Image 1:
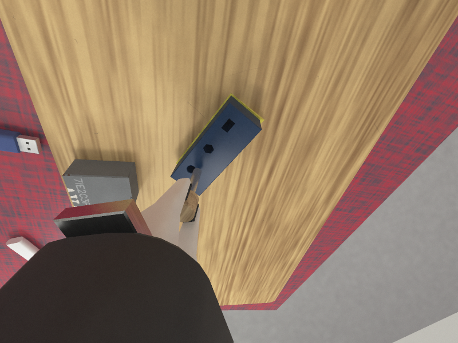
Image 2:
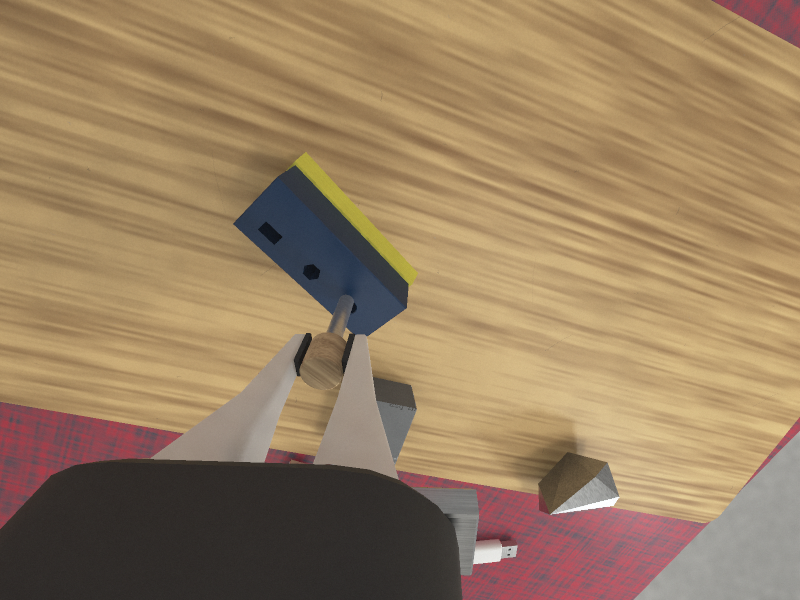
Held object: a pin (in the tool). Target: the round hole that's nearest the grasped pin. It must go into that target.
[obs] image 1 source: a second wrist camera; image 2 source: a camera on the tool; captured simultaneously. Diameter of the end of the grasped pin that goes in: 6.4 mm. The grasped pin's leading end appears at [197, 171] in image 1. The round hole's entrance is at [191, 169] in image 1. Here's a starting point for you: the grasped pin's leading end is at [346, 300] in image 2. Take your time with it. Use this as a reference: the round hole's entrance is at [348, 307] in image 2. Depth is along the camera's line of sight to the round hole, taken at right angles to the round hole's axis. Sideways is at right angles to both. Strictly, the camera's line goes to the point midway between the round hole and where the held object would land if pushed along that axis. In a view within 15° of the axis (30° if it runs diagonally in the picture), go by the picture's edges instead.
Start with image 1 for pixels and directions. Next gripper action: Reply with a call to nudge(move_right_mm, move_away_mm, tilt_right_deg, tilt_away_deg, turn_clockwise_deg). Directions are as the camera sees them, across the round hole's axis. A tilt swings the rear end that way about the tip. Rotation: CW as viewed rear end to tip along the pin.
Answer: nudge(-5.0, 3.0, 0, 0, 0)

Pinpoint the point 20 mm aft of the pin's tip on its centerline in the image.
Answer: [192, 185]

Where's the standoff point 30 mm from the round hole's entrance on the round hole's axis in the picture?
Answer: [181, 192]

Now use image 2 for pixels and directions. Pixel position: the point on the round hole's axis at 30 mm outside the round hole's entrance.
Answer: [335, 348]

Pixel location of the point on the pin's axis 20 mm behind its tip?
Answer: [337, 326]

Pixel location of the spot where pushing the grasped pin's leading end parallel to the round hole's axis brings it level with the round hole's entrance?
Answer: [348, 296]

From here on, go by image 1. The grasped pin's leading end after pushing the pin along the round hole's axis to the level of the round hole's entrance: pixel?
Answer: [198, 168]
